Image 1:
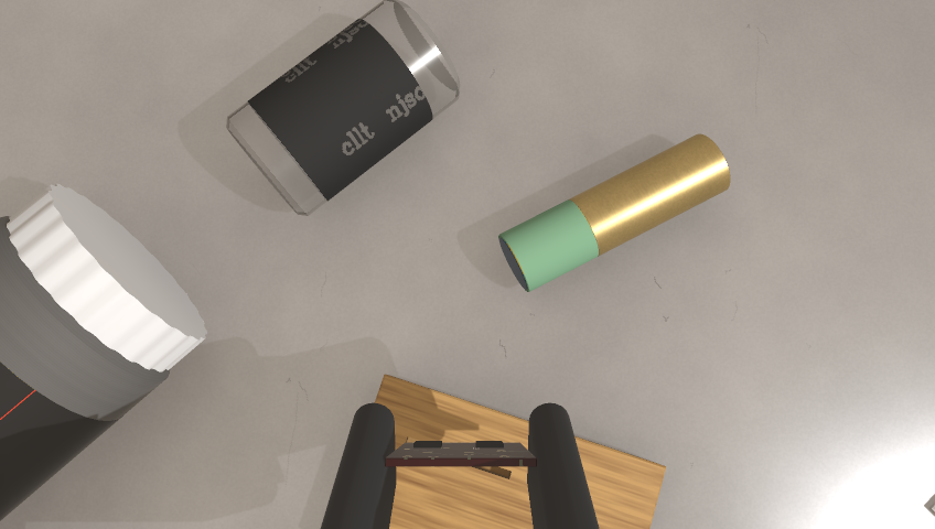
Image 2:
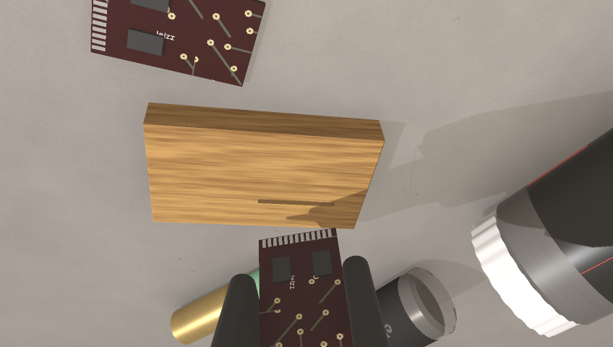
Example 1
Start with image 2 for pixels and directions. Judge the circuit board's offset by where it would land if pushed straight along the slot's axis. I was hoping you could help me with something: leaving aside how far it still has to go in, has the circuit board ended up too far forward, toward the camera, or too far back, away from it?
back

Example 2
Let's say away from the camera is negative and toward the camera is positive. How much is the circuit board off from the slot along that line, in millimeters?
-4.1 mm

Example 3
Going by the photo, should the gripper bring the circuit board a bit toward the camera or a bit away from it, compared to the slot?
A bit toward the camera, 4.1 mm.

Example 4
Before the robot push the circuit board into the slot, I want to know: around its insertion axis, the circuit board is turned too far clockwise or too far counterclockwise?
Too far counterclockwise

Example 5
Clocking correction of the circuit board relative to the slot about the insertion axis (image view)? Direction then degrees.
CW 18 deg

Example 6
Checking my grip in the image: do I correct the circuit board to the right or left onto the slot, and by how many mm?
Right, 0.8 mm

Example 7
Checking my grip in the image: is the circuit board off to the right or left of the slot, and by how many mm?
Left, 0.8 mm
